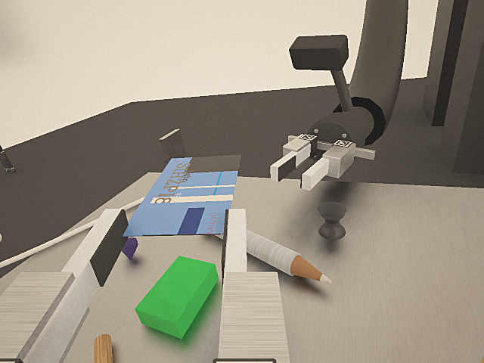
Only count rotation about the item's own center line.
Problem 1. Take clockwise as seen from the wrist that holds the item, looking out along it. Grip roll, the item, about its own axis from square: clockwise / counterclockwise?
counterclockwise

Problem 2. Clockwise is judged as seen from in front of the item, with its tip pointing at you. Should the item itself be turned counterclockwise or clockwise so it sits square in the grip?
counterclockwise

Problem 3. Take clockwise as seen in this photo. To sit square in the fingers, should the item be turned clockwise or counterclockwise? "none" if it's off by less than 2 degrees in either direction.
clockwise

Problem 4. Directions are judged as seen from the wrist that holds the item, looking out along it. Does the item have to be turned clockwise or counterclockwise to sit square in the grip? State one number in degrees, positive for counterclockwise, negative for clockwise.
-6
